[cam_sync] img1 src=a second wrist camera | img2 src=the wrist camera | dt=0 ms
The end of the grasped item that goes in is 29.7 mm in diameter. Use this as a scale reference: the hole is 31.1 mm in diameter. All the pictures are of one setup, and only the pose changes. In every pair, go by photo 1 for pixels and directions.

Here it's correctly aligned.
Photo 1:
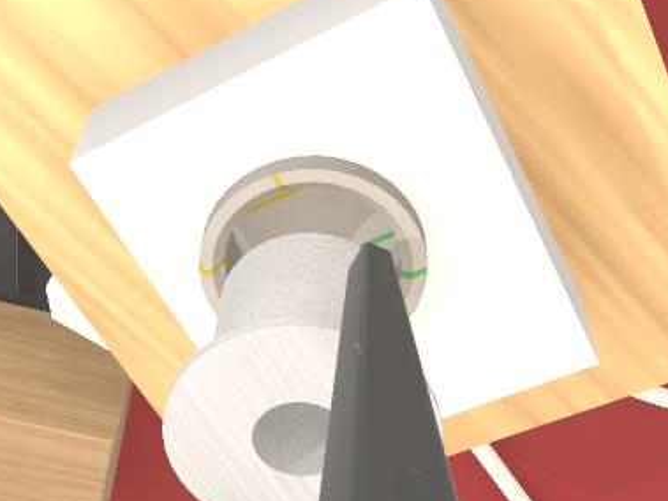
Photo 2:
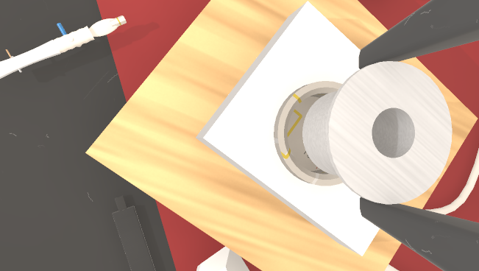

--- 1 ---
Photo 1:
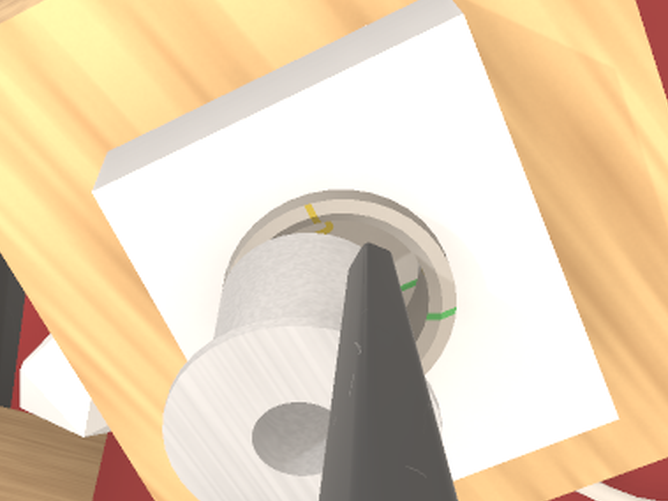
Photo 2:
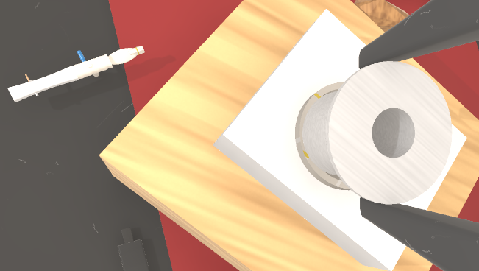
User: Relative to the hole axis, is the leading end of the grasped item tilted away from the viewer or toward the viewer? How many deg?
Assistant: 9° toward
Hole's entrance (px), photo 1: (338, 310)
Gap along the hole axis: 0.004 m

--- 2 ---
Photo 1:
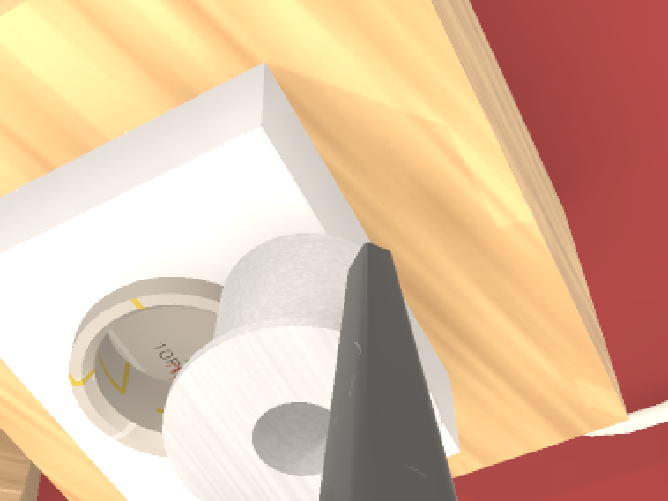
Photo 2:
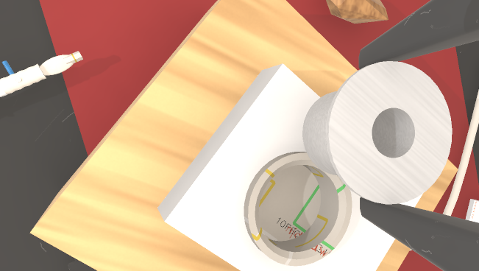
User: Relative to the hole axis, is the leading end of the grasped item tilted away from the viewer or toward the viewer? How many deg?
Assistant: 3° away
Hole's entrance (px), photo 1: (177, 381)
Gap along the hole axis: 0.003 m
